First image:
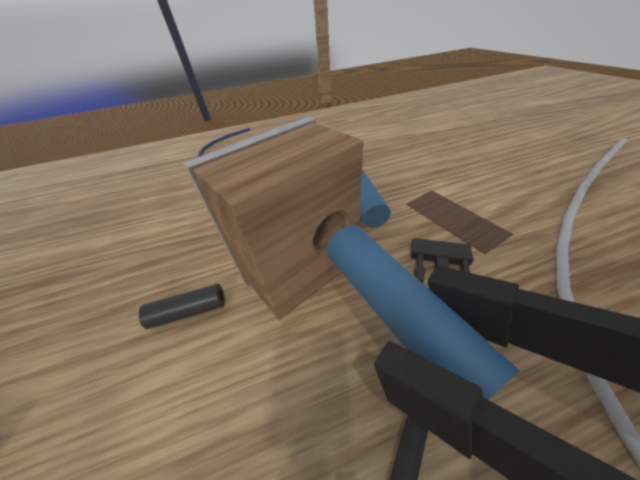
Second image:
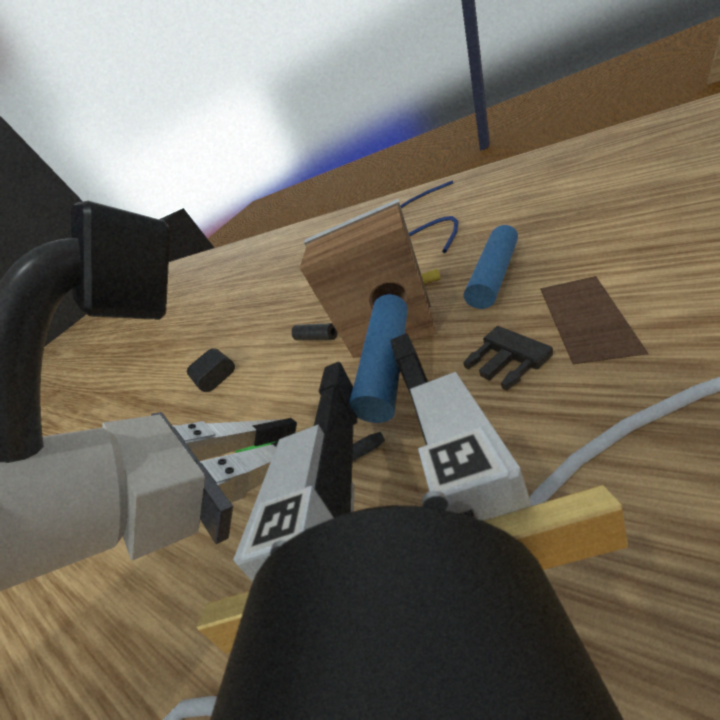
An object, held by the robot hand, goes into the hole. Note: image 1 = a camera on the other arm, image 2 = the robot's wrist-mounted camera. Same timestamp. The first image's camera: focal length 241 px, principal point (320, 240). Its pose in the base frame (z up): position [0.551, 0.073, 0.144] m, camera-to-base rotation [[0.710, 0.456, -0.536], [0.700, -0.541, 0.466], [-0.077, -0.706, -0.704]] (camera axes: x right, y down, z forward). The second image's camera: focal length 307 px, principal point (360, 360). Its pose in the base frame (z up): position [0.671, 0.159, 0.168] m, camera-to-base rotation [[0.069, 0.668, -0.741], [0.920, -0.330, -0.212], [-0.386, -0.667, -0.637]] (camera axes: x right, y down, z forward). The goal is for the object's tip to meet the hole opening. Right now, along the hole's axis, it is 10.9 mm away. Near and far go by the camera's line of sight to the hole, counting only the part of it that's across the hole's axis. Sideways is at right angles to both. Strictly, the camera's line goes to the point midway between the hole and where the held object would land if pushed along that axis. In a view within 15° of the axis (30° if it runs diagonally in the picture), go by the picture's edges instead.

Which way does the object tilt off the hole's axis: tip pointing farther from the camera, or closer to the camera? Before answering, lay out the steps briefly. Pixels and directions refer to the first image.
If it were straight, the object would be seen about 60° from end-on
It's seen about 54° from end-on
Its tail end leans 60 - 54 = 6° closer to the camera, so its tip points farther from the camera
So: farther

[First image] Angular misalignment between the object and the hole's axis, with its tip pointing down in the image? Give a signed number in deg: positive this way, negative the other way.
-8
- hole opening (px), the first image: (332, 233)
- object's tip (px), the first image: (345, 243)
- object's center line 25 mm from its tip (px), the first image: (373, 272)
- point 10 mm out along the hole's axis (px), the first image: (344, 242)
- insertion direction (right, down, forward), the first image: [-0.65, -0.50, 0.57]
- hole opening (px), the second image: (389, 300)
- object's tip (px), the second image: (390, 309)
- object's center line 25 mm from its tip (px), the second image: (385, 332)
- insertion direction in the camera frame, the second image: [0.01, -0.69, 0.72]
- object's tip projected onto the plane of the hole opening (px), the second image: (389, 300)
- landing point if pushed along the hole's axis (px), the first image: (331, 233)
